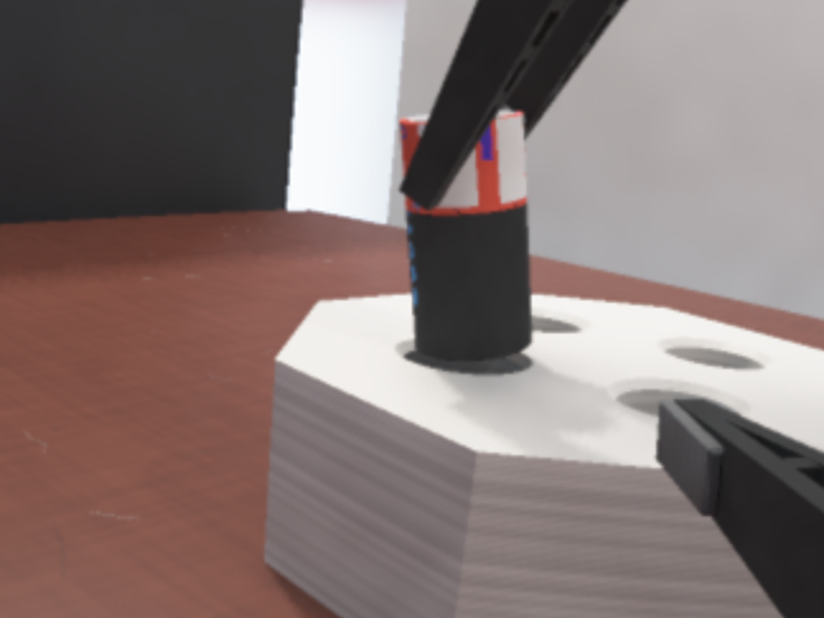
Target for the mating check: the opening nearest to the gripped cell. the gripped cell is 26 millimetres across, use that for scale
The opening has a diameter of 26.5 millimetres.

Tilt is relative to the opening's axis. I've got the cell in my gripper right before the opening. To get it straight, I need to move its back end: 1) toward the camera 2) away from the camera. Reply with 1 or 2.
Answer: 2
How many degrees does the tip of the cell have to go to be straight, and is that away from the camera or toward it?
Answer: 3°, toward the camera
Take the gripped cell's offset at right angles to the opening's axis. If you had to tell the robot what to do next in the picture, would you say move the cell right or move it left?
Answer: I'd say move it left.
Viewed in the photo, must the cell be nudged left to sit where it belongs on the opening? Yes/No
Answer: Yes
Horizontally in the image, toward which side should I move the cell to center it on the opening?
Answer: The left.
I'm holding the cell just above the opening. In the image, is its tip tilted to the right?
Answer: Yes
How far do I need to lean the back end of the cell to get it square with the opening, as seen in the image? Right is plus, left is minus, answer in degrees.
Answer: 9°
